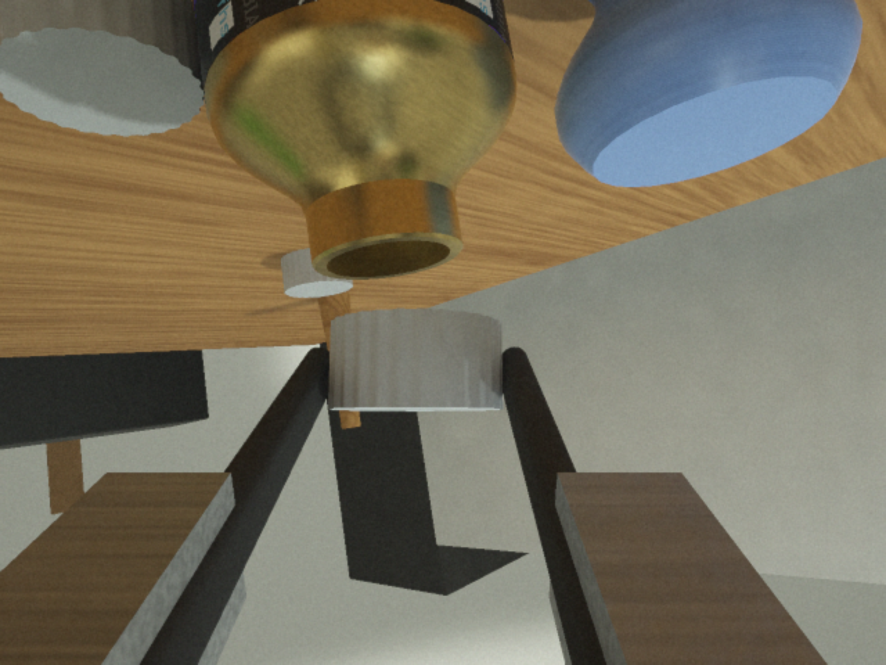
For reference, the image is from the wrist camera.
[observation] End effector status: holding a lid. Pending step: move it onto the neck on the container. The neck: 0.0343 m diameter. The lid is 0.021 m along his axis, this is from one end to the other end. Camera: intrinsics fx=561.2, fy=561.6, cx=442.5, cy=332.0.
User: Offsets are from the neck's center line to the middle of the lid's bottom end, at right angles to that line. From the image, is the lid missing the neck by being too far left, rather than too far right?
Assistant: No

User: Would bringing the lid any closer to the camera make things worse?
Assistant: No

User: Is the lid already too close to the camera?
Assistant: No

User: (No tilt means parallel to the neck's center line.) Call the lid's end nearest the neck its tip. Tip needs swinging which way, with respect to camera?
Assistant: Toward the camera.

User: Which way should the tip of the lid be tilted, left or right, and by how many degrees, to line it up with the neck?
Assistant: Left, 9 degrees

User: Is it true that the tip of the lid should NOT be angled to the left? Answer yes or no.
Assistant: no

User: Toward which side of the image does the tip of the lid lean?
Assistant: Right
